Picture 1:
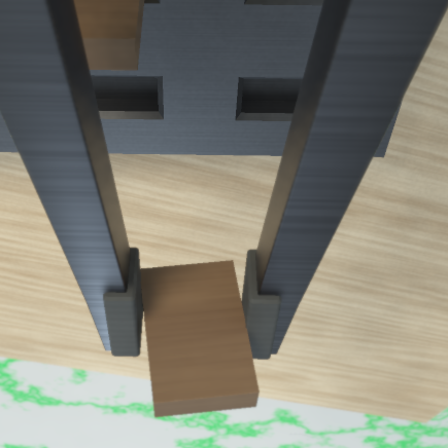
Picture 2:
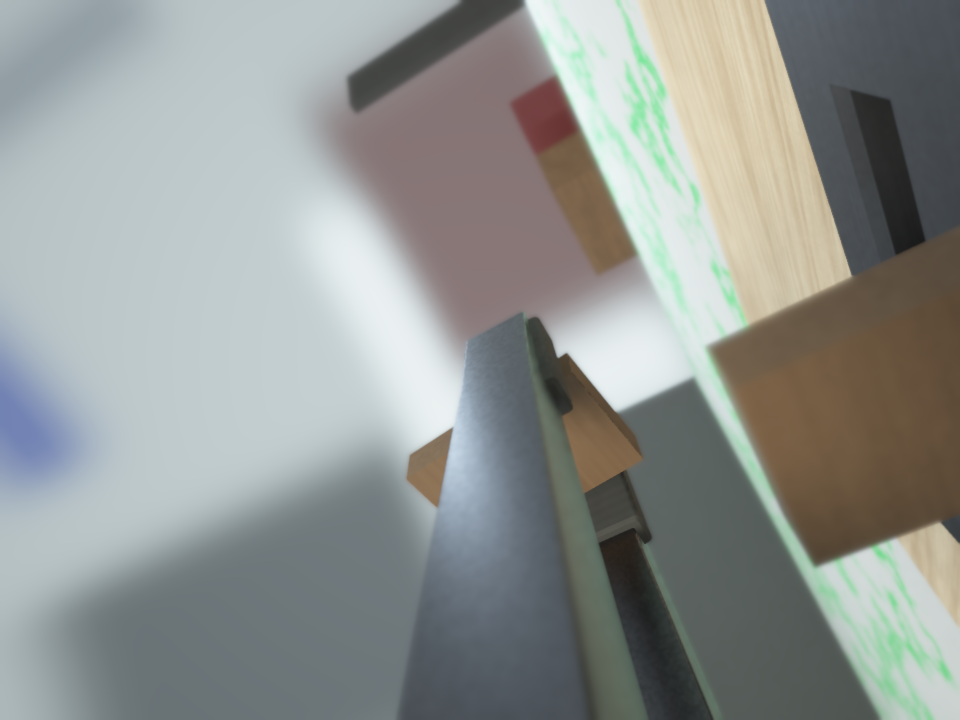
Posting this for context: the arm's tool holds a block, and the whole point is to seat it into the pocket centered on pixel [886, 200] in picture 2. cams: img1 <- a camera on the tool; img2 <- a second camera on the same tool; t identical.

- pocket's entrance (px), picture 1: (107, 97)
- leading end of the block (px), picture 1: (186, 273)
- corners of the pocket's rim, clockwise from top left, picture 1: (54, 79), (156, 80), (158, 115), (60, 113)
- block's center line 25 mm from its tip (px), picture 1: (203, 386)
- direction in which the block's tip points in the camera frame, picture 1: [-0.12, -0.83, 0.54]
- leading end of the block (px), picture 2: (606, 405)
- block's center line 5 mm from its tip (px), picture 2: (575, 424)
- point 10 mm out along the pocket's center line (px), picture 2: (786, 249)
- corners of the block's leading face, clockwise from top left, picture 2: (567, 351), (635, 435), (644, 459), (572, 372)
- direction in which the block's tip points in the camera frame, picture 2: [0.79, -0.54, -0.30]
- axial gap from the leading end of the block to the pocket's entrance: 35.2 mm
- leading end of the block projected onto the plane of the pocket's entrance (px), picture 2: (861, 287)
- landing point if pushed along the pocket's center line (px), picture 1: (189, 148)
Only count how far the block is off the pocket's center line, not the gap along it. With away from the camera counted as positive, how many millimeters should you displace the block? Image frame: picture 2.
-20.1 mm
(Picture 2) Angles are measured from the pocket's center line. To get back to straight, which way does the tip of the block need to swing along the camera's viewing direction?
Away from the camera
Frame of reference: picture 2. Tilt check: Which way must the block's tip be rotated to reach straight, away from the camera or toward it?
The tip must be rotated 4.6° away from the camera.
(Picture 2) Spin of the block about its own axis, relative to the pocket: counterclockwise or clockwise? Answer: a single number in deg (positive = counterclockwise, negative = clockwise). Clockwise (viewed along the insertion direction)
-0.2
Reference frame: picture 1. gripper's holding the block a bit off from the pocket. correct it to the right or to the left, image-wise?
to the left
